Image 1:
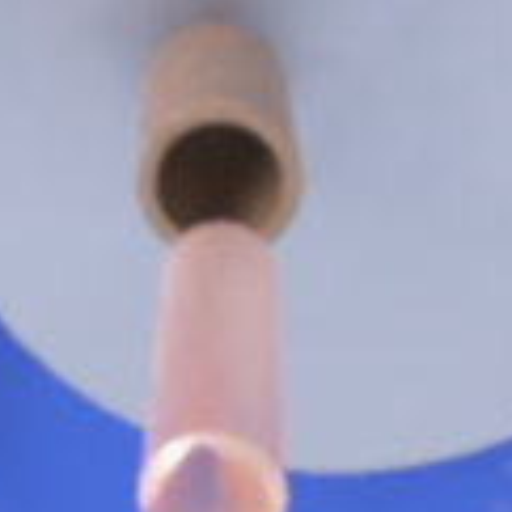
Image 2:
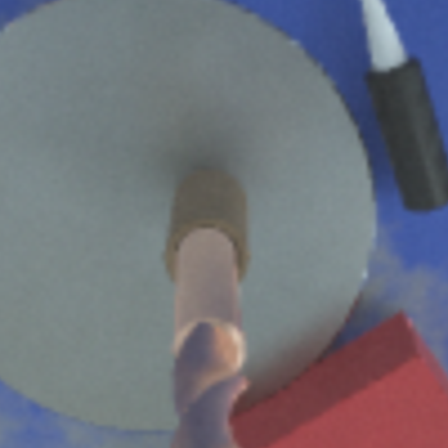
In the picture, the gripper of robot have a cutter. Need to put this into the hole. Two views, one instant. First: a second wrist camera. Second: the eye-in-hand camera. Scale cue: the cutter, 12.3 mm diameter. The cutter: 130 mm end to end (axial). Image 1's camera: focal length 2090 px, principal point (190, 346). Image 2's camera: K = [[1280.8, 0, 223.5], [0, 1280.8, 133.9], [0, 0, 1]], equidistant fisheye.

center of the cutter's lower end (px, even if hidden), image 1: (220, 272)
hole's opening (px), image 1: (219, 184)
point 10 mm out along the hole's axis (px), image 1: (220, 209)
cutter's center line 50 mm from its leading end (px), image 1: (213, 464)
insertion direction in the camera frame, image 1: [0.00, -0.35, 0.93]
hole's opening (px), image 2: (207, 258)
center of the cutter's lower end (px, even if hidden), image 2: (206, 253)
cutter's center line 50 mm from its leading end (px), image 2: (208, 336)
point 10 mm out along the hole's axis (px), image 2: (206, 272)
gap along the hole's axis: 14.4 mm
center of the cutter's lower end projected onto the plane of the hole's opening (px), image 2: (207, 233)
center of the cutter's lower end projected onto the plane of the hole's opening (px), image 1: (219, 232)

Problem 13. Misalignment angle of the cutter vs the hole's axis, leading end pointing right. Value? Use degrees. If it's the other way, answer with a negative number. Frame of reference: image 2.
-1

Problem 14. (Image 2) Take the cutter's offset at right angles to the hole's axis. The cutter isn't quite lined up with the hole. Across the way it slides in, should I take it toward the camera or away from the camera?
away

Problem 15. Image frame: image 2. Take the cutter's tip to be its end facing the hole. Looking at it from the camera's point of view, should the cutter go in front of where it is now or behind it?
behind

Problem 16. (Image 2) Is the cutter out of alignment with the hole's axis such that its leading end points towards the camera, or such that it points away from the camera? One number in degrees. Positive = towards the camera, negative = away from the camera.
-1

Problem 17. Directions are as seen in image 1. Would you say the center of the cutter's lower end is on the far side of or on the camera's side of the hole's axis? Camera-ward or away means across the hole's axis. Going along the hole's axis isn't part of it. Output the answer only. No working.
far side

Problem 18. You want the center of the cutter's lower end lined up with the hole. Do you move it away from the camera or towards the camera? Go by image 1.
towards
